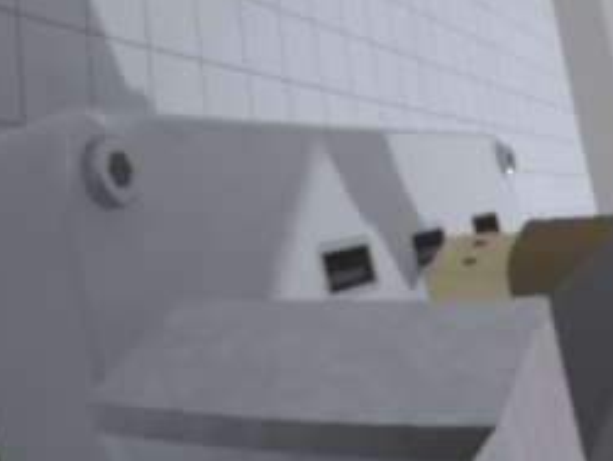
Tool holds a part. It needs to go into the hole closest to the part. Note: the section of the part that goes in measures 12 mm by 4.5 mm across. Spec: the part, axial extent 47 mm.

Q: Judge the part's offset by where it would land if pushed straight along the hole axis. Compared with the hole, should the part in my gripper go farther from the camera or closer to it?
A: It should go farther from the camera.

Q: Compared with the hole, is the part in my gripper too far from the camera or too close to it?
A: It's too close to the camera.

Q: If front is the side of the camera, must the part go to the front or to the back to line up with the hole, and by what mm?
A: To the back, 3.9 mm.

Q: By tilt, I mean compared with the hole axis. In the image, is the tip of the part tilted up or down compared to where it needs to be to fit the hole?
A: up

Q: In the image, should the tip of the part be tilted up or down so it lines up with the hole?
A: down

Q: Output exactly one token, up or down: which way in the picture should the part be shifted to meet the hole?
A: up

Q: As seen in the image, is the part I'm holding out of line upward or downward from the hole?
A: downward

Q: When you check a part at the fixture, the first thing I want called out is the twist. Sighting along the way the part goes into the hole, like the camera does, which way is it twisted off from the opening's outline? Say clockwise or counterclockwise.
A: counterclockwise

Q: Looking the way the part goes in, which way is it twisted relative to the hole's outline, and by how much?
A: Counterclockwise, 21°

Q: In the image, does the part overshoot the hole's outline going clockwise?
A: No.
